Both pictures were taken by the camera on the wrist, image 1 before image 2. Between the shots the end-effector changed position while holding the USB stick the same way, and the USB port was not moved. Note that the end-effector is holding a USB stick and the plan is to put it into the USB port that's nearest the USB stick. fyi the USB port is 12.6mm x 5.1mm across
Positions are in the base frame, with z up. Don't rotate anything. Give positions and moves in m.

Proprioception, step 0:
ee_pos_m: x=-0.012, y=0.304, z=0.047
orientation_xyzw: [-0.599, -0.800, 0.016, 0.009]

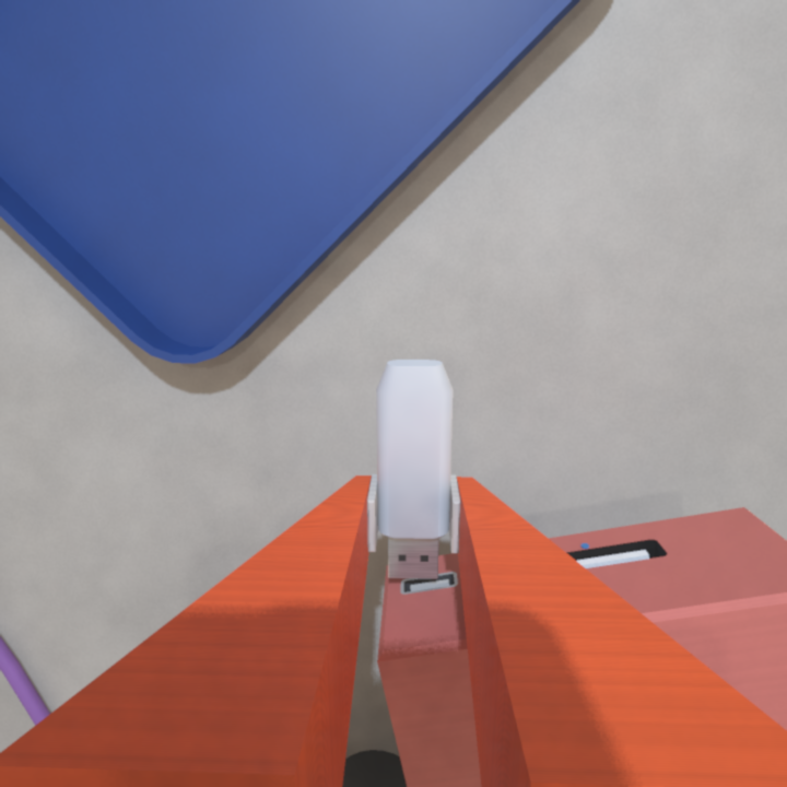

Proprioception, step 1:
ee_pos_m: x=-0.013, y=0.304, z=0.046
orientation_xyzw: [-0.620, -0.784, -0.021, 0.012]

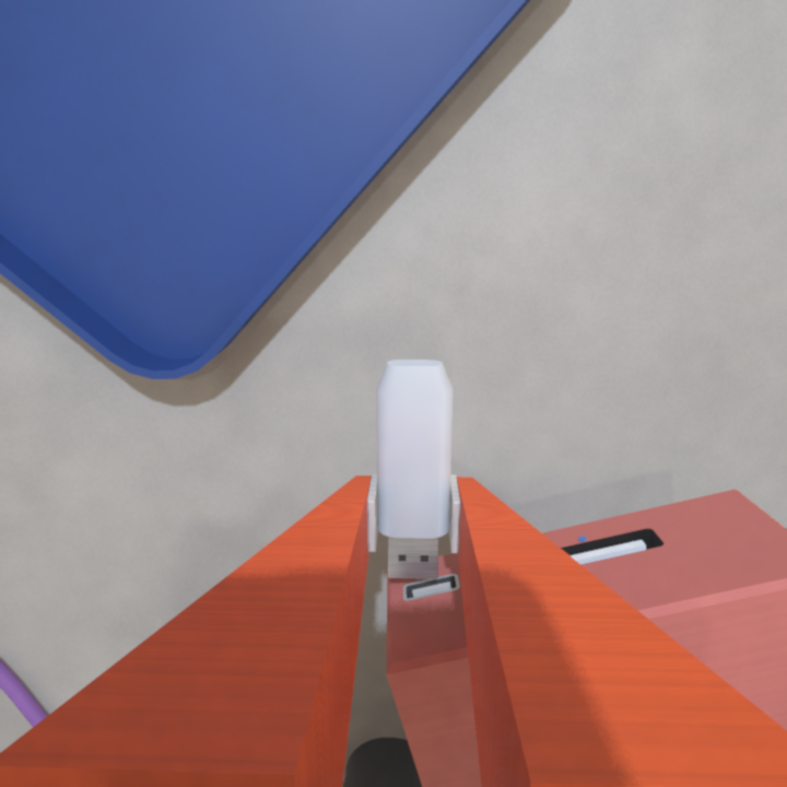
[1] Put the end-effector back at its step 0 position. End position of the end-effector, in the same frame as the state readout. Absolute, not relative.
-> x=-0.012, y=0.304, z=0.047
